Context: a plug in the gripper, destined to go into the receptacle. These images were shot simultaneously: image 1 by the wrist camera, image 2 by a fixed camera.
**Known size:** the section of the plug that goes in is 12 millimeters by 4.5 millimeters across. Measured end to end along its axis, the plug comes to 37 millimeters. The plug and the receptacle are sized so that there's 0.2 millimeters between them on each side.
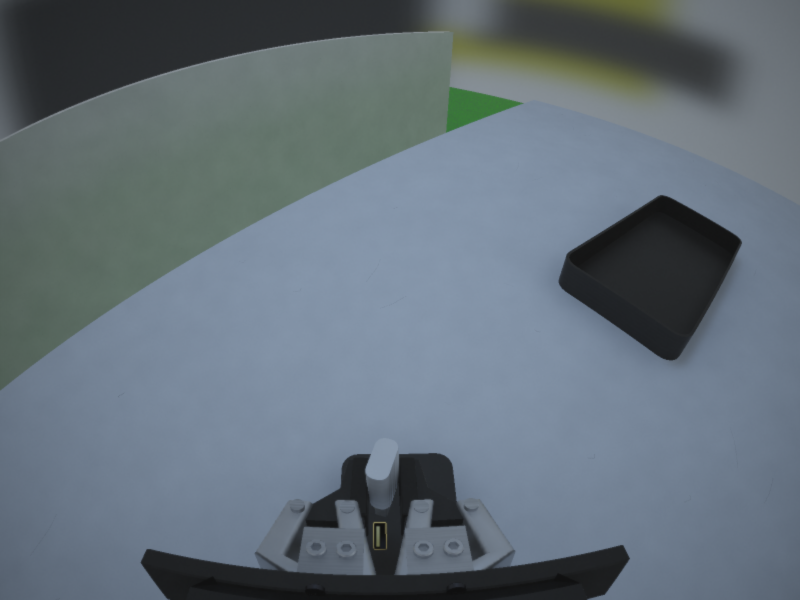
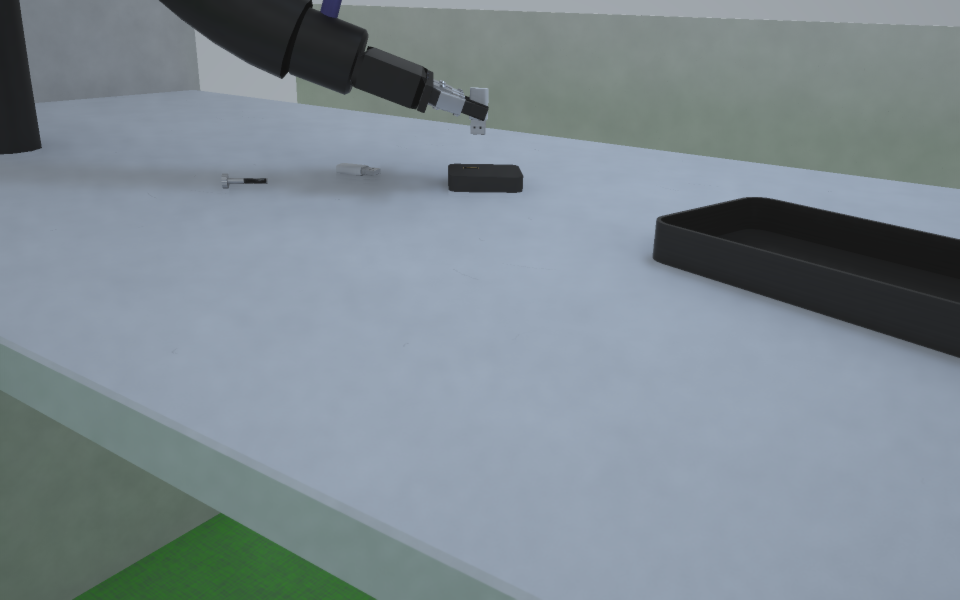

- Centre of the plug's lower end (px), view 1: (385, 502)
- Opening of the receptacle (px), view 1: (379, 535)
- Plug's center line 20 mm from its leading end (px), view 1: (383, 481)
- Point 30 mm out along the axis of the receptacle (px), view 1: (378, 513)
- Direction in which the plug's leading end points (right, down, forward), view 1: [0.00, 0.76, 0.65]
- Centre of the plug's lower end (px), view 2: (478, 134)
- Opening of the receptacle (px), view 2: (470, 167)
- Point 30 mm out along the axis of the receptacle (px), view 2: (471, 132)
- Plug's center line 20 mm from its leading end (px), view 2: (478, 109)
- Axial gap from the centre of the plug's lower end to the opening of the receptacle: 28.9 mm
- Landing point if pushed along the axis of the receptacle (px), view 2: (477, 168)
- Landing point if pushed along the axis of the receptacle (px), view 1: (385, 524)
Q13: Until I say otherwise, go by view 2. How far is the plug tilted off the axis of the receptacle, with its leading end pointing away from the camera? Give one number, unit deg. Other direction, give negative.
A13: -2
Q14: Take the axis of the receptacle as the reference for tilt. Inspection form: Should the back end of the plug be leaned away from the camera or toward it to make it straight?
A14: The back end should be leaned 2° toward the camera.
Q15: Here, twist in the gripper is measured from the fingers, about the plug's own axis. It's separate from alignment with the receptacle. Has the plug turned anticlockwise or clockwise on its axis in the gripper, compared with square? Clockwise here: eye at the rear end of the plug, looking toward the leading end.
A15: Clockwise
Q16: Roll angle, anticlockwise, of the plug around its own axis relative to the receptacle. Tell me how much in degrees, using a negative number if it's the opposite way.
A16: -18
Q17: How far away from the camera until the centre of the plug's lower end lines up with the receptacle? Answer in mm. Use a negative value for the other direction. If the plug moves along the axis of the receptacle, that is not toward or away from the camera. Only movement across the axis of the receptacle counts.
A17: 2.4
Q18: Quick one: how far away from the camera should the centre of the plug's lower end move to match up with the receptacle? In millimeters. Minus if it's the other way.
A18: 2.4
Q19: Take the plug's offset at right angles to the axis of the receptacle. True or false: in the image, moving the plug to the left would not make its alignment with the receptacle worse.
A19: True
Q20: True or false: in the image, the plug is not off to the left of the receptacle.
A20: True
